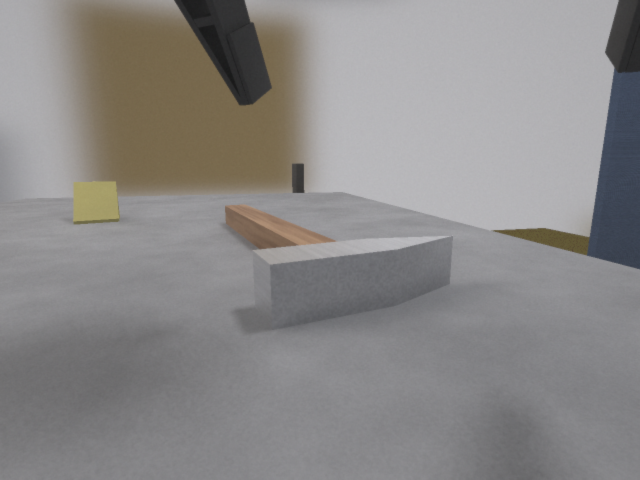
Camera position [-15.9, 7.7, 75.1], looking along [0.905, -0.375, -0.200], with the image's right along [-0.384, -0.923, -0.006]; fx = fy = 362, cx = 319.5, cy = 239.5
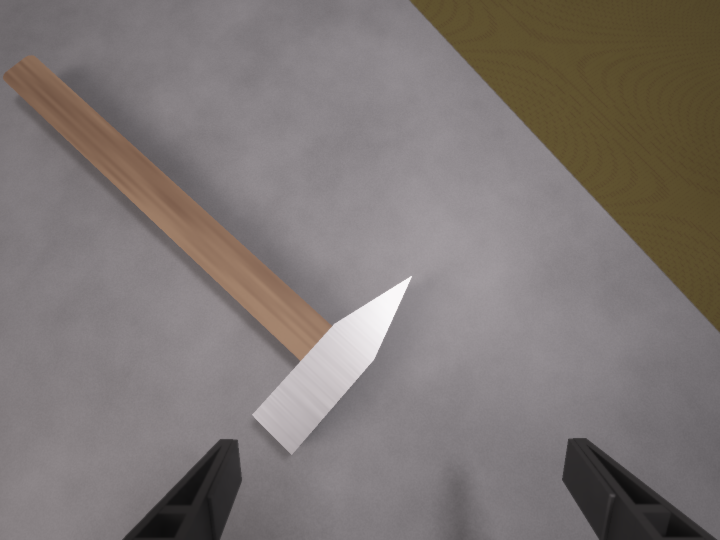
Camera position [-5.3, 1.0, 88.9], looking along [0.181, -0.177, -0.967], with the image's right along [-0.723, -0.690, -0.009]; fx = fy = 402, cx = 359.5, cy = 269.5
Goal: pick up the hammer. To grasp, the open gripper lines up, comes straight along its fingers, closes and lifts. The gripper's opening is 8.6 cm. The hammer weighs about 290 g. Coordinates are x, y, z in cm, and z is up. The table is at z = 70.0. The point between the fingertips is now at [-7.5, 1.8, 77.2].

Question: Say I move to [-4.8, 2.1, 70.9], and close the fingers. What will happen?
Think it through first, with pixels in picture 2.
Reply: Open fingertips: [236, 385] and [436, 384]
Their height above the table: 0.9 cm
Way in: clear.
The fingers overlap it by 1.9 cm from their tips.
Width at the pads: 3.9 cm
Once gripped, the pads press on it head-on.
Weight: about 290 g
Center of mass: [305, 340]
The pads can hold that.
Answer: It's held firmly, and lifts cleanly.
